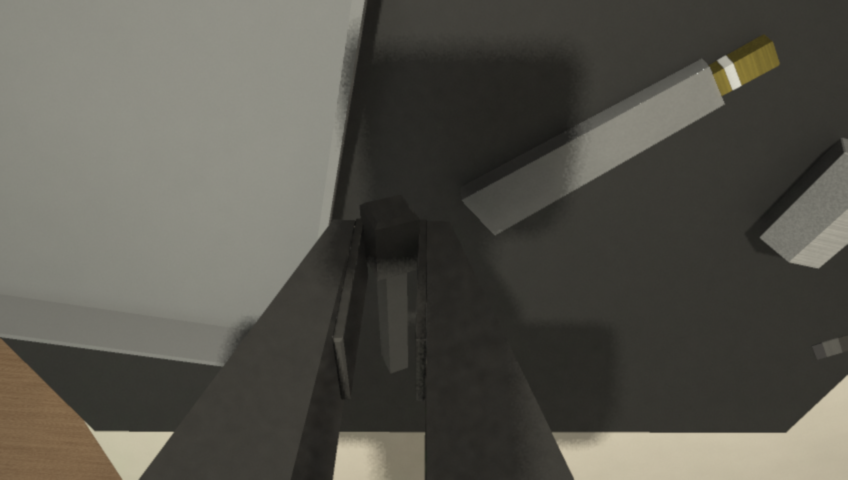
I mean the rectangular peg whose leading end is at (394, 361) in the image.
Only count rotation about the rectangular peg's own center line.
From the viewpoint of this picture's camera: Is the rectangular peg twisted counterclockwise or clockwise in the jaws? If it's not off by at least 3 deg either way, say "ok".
Counterclockwise
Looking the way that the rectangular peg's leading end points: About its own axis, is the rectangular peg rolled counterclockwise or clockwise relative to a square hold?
Counterclockwise
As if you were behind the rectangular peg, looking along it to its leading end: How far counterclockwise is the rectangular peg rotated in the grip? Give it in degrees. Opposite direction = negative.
+24
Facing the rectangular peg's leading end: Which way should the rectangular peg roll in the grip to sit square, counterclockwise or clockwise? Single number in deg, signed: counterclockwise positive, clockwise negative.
+24
